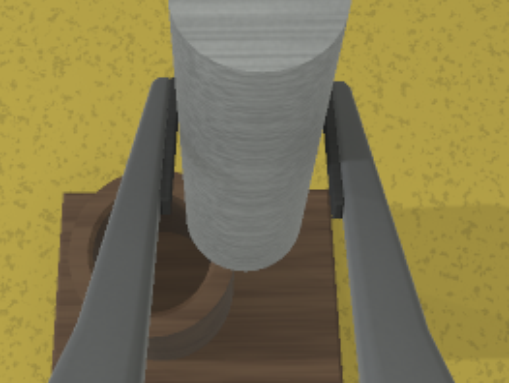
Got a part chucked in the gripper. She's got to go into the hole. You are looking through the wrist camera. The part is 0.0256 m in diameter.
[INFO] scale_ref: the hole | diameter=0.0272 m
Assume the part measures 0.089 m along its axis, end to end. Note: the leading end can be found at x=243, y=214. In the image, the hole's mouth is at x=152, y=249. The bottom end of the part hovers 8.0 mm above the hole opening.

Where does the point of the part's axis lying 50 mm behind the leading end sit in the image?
x=250, y=115
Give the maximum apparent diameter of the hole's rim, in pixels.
122 px
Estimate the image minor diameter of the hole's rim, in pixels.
117 px
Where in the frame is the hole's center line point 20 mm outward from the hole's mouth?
x=145, y=227
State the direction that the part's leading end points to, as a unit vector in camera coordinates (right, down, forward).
[0.00, 0.54, 0.84]
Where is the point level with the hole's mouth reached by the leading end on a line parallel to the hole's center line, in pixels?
x=243, y=223
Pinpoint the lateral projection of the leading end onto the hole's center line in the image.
x=149, y=241
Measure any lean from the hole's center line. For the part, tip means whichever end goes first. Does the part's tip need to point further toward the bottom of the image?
No
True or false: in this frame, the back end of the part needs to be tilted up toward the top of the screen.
False
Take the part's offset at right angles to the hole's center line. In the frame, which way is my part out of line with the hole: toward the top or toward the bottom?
top
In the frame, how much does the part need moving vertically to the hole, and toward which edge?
6.0 mm, toward the bottom edge
